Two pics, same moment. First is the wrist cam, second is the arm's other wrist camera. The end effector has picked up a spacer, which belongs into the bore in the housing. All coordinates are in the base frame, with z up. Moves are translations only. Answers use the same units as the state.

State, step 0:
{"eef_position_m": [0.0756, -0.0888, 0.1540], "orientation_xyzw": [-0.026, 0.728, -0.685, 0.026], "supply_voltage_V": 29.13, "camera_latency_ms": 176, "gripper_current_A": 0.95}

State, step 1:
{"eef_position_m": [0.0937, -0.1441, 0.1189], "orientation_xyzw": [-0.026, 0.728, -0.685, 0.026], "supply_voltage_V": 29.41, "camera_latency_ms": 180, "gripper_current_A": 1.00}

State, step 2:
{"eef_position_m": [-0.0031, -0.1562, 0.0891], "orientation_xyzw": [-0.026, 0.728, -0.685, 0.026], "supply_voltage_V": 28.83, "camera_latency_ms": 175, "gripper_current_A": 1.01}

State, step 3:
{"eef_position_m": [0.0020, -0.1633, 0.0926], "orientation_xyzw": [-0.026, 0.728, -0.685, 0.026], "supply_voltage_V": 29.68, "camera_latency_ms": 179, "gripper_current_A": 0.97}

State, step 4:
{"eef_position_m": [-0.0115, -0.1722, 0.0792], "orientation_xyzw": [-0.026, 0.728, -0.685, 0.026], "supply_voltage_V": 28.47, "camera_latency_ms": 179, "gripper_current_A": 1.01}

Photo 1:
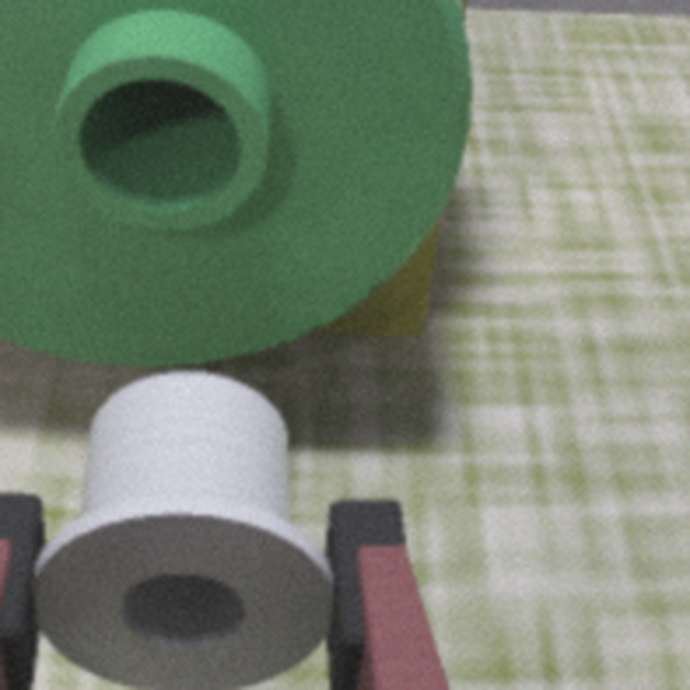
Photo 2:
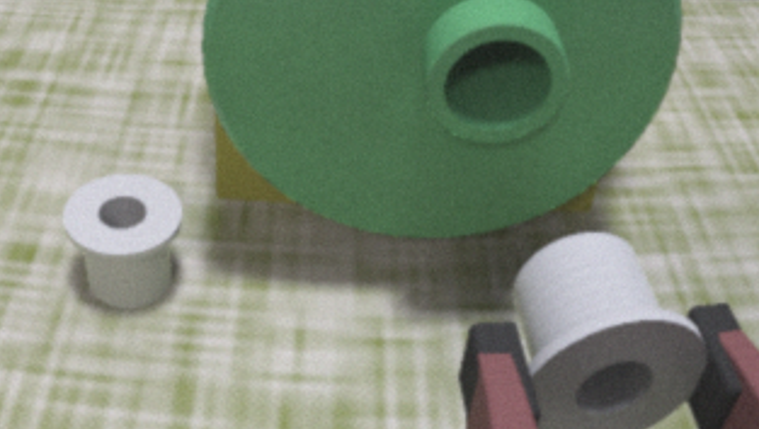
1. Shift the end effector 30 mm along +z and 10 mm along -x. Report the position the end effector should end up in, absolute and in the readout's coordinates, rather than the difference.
[-0.0215, -0.1722, 0.1092]
